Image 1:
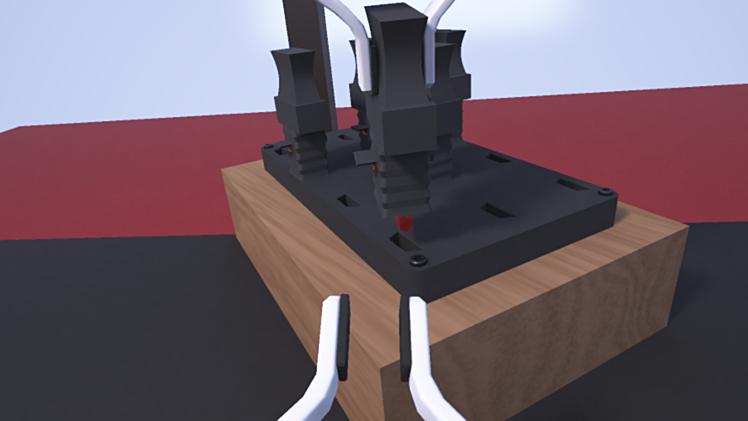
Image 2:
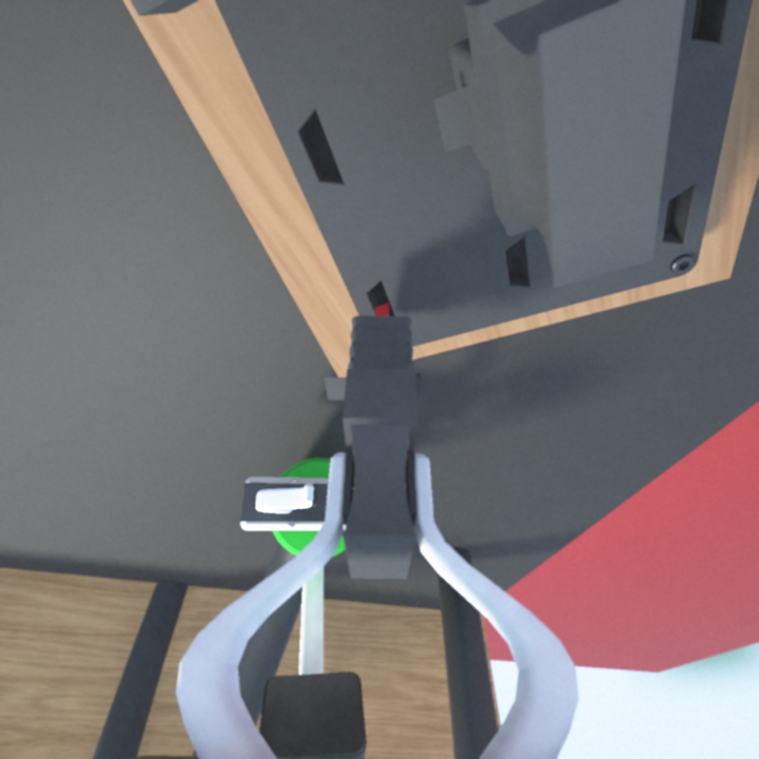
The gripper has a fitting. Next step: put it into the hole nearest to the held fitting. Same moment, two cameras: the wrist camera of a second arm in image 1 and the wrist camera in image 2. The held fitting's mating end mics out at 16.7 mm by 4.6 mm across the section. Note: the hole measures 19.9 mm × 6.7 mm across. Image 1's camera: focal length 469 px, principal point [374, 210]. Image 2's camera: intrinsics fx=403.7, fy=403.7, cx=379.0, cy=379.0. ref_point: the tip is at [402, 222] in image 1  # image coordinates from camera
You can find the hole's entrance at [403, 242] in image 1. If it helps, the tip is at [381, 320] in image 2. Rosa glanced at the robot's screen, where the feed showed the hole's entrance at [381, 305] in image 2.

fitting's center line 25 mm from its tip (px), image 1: [400, 167]
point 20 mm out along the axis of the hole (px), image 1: [401, 198]
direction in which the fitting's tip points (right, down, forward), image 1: [0.07, 0.85, 0.52]
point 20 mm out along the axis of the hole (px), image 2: [381, 338]
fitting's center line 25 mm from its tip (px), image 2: [381, 373]
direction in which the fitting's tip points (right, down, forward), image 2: [0.01, -0.77, 0.64]
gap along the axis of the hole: 9.5 mm
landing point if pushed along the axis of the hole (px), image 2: [381, 305]
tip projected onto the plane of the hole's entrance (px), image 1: [403, 242]
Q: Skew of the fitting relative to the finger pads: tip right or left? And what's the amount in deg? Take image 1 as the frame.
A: 0°
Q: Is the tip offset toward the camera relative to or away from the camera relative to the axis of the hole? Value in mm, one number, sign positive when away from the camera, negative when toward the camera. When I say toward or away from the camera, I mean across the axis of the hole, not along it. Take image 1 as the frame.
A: 0.0
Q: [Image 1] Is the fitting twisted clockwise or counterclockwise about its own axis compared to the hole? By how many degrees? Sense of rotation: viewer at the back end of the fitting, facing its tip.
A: clockwise, 19°
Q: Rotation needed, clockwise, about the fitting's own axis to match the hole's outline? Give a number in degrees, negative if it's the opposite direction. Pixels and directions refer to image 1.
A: -19
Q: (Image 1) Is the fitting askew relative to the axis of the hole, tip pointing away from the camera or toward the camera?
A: away
